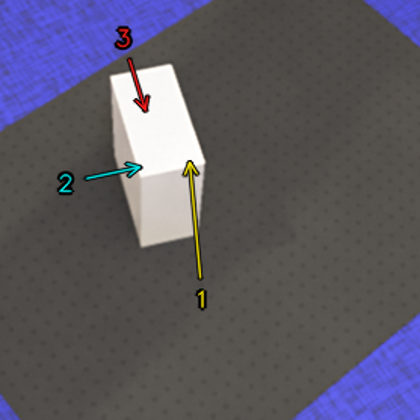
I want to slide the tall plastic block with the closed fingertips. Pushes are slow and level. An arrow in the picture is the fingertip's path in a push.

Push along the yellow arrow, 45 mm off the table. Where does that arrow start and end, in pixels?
From (200, 278) to (189, 162)

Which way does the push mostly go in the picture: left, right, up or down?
up

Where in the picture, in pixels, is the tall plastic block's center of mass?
(155, 158)

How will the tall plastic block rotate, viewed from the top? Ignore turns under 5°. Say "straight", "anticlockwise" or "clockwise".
anticlockwise
